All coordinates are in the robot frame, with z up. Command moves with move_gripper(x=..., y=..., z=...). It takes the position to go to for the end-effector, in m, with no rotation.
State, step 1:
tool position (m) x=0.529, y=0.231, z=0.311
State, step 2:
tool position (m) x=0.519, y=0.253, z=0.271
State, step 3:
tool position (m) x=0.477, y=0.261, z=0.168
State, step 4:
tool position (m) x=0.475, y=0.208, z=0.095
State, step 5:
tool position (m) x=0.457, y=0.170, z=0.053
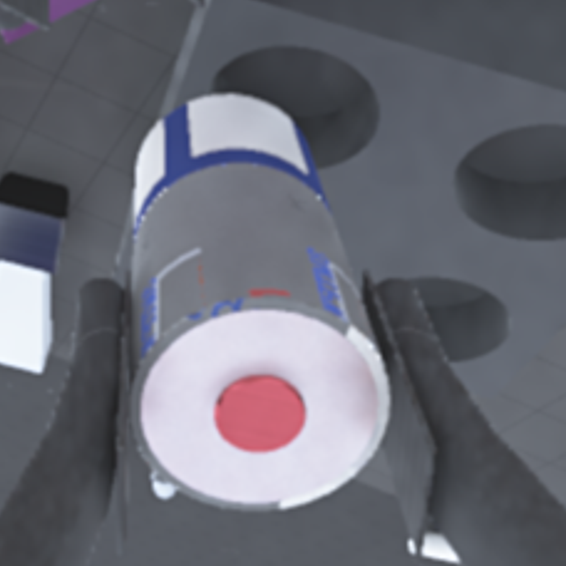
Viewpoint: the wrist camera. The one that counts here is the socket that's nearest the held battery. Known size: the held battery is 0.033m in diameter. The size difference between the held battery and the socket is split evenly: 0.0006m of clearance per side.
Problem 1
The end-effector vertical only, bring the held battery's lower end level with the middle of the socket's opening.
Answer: move_gripper(x=0.457, y=0.170, z=0.037)
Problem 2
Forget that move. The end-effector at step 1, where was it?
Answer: x=0.529, y=0.231, z=0.311
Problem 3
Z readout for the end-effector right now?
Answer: 0.053 m
